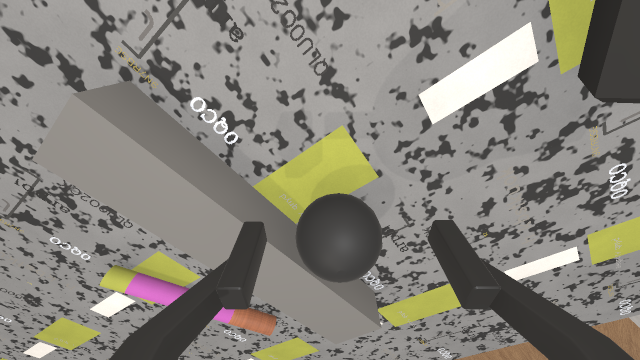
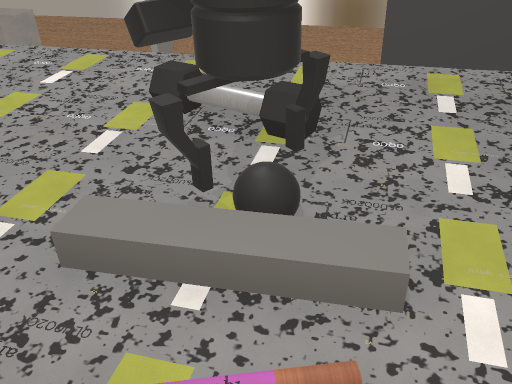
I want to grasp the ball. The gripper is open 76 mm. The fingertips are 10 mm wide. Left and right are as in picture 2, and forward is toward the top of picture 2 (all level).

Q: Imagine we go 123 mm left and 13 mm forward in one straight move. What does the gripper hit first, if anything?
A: Nothing
